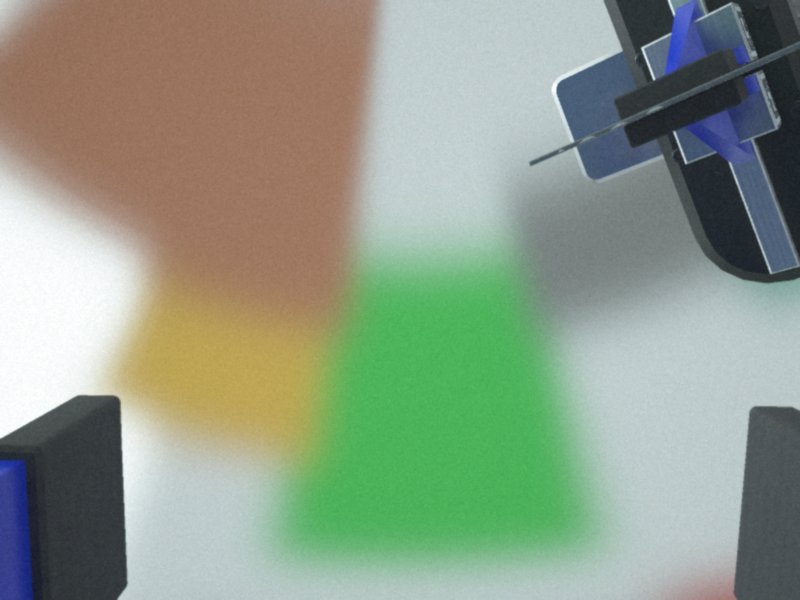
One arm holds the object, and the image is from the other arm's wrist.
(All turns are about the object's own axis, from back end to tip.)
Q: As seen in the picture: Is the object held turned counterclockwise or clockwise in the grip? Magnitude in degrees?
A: 0°
